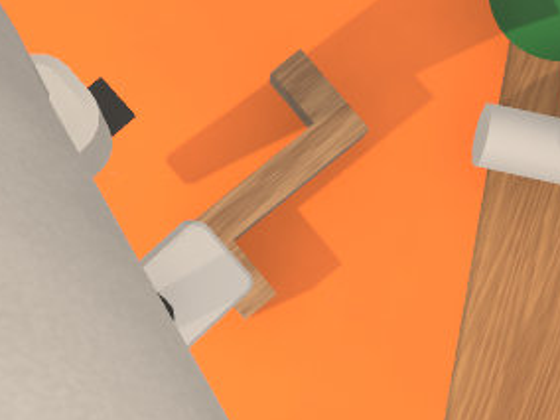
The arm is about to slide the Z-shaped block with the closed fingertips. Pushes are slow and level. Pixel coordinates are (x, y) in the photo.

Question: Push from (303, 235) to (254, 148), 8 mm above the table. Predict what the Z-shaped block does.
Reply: It slides along with almost no turn.
